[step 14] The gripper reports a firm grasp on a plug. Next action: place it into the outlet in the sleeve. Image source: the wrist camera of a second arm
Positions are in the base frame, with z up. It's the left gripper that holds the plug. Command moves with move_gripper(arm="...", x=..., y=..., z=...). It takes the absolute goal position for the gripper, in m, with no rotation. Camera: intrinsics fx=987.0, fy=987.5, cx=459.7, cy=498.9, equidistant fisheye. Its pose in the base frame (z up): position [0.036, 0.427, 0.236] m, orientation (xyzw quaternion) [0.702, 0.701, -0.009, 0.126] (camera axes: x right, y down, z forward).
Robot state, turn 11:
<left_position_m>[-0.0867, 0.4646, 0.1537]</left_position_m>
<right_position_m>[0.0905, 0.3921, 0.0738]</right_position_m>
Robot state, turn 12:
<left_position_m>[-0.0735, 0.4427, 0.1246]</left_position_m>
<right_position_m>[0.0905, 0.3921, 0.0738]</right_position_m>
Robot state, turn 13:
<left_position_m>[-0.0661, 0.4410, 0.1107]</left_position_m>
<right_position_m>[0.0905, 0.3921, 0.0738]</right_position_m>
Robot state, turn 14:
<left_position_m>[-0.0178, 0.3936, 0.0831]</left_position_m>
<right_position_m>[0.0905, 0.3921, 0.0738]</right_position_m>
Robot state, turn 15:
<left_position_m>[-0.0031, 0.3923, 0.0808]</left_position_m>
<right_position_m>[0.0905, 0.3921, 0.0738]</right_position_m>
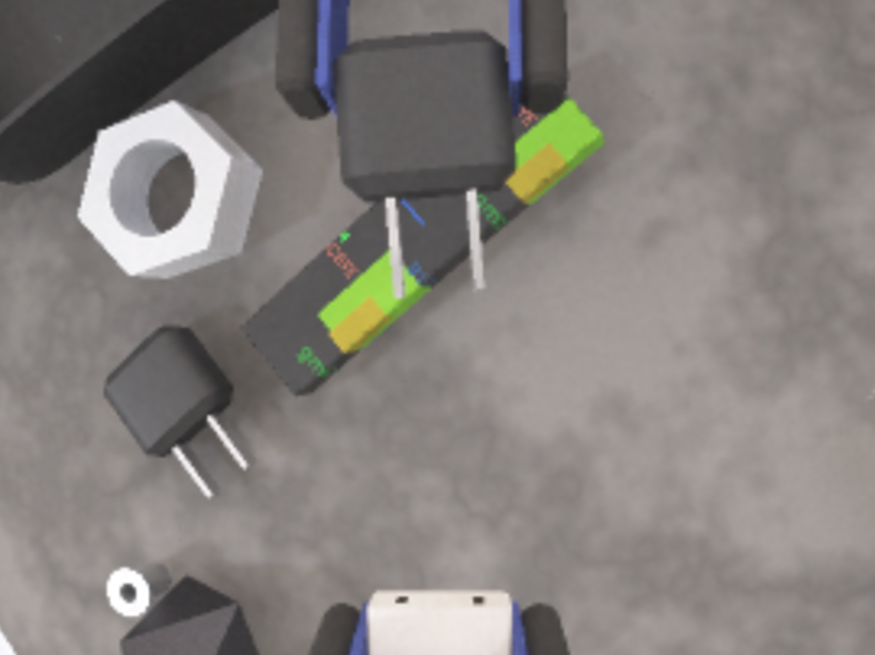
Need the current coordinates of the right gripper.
[0.0905, 0.3921, 0.0738]
